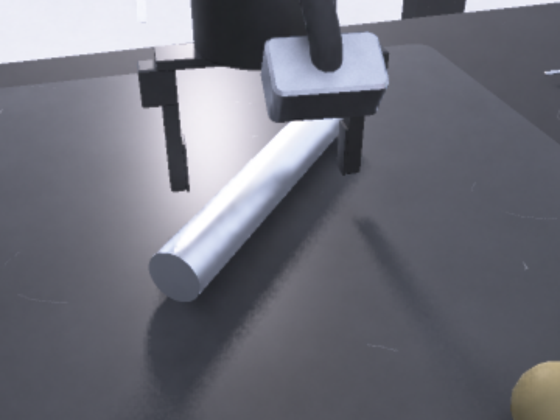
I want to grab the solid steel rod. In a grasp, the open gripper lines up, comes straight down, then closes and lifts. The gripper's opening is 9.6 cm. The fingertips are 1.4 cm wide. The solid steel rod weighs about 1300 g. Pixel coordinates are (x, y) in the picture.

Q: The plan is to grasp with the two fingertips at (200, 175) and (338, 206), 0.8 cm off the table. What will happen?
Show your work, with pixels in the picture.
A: Way in: clear.
The fingers overlap it by 2.3 cm from their tips.
Width at the pads: 3.1 cm
Once gripped, the pads press on it head-on.
Weight: about 1300 g
Center of mass: (264, 181), 0.2 cm horizontally from the middle of where it's gripped
The pads can hold that.
Answer: It's held firmly, and lifts cleanly.
